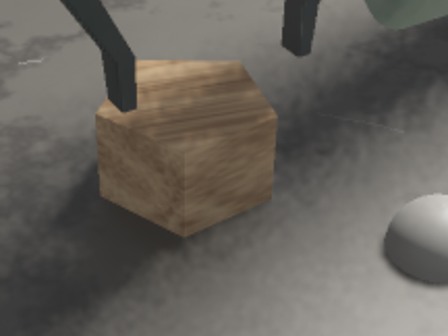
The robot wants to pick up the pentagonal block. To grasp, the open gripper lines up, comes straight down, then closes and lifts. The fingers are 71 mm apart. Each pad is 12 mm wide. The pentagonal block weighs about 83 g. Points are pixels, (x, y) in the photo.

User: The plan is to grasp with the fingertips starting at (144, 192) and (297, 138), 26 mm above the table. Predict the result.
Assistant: It's held firmly, and lifts cleanly.
